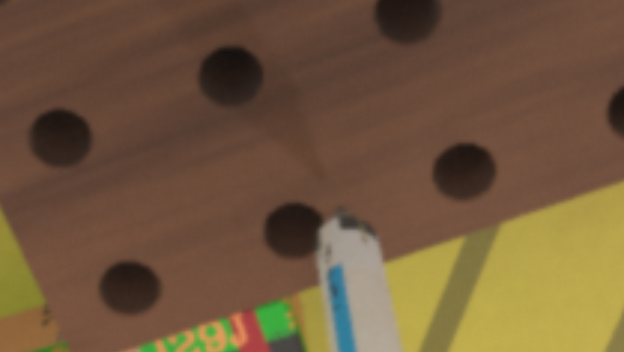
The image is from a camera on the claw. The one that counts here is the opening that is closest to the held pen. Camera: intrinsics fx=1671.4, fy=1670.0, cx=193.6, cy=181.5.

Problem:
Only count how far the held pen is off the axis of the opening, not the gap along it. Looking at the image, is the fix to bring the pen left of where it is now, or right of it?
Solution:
The fix is to bring it left.
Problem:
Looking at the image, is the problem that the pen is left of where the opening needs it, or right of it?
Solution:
It's right of it.
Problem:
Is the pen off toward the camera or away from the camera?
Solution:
toward the camera
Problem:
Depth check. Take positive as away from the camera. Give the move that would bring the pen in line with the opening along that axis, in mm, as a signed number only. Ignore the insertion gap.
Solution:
+4.5
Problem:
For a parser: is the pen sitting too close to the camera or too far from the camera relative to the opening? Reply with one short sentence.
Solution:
It is too close to the camera.
